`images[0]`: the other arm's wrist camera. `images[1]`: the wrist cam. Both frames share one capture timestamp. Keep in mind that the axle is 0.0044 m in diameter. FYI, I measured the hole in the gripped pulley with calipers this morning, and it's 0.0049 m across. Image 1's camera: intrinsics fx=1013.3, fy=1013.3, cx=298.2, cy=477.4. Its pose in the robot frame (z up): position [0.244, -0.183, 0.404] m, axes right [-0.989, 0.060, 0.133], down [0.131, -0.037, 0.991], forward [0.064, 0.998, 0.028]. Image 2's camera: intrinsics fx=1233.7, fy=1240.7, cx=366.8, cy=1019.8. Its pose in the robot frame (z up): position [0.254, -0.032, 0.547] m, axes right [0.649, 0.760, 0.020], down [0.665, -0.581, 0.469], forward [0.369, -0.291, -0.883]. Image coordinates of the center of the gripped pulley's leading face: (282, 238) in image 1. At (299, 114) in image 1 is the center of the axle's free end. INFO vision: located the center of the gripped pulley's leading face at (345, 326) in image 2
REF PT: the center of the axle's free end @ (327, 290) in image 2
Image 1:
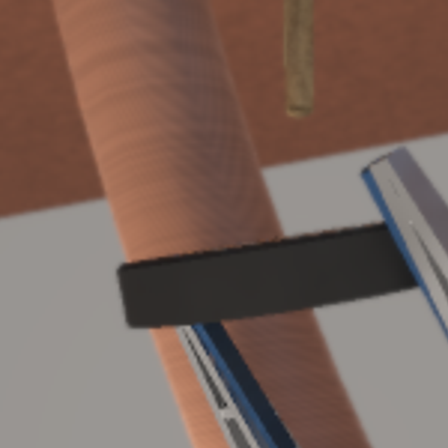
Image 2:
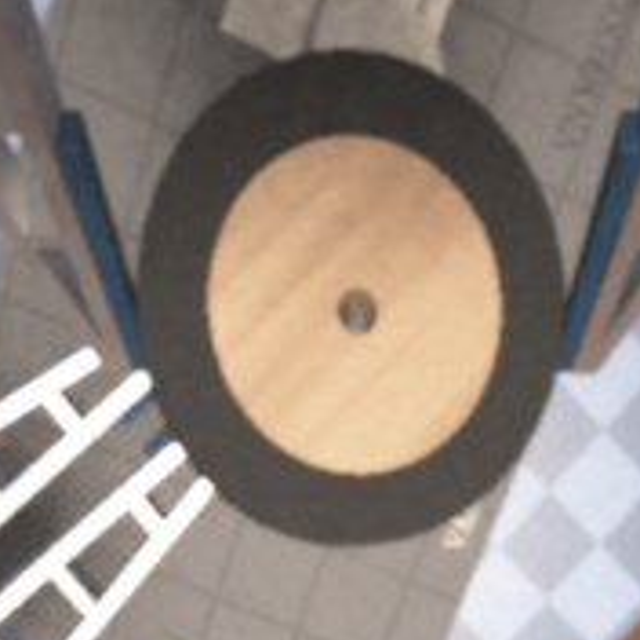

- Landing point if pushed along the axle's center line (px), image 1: (281, 111)
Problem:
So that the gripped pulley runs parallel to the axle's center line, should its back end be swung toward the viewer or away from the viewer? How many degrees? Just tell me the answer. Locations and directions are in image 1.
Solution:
Toward, 11°
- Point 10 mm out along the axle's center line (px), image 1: (299, 180)
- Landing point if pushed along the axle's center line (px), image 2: (332, 314)
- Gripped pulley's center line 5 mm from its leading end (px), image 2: (351, 318)
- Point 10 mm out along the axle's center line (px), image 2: (334, 294)
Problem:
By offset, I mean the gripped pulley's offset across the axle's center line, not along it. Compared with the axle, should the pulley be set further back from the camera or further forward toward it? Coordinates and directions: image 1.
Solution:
Further back
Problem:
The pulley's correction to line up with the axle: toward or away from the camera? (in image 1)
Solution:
Away
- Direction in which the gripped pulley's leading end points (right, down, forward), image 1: [-0.15, -0.96, -0.24]
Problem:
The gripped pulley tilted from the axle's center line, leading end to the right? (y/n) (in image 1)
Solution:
No
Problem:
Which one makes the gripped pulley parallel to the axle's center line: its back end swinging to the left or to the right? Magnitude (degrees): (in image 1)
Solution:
Left, 9°
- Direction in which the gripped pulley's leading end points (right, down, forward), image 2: [-0.17, -0.33, 0.93]
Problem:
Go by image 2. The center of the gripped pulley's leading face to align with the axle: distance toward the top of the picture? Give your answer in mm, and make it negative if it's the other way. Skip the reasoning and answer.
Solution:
2.8
